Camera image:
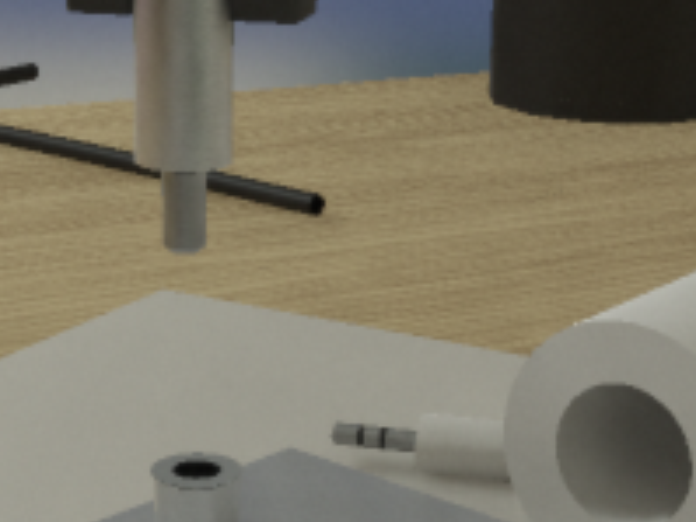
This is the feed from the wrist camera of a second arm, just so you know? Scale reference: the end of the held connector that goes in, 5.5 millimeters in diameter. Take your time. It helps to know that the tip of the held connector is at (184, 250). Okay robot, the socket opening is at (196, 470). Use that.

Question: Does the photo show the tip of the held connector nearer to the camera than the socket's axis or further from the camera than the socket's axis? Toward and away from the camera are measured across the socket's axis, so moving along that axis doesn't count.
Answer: Further
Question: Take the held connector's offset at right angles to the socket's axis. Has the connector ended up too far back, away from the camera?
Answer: Yes
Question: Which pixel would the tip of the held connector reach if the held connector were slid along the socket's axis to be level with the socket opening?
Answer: (185, 446)
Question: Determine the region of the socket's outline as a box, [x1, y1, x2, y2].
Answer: [172, 460, 221, 479]
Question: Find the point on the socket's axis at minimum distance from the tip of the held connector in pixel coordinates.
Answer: (196, 268)
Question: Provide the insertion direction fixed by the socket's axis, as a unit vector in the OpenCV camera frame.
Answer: [-0.02, 0.94, 0.35]
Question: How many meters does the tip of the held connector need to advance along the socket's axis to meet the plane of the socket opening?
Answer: 0.0257 m
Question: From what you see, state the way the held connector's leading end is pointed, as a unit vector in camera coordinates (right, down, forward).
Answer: [-0.02, 0.94, 0.35]
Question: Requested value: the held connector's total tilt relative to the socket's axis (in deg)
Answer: 0
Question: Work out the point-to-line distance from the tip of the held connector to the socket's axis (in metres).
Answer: 0.0082
